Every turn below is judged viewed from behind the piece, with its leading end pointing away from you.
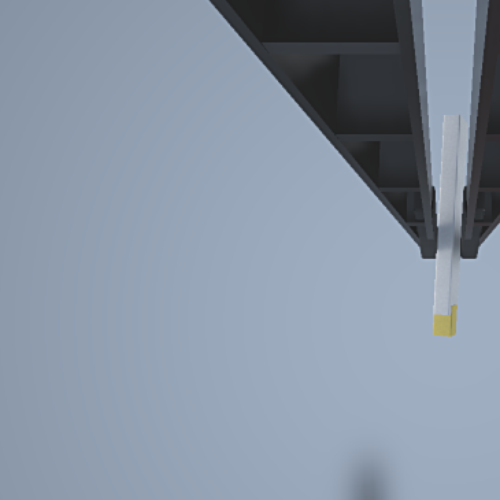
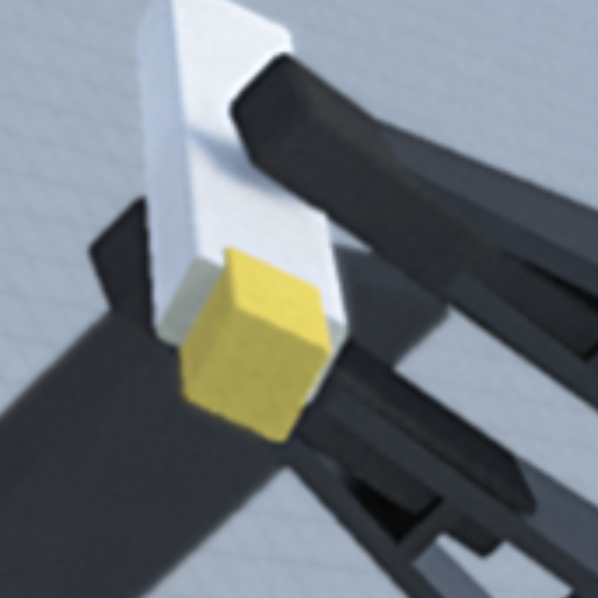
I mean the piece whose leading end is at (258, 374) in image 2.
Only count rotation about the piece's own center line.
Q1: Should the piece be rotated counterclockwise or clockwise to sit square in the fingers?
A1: counterclockwise
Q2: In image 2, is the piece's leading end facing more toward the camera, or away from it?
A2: toward
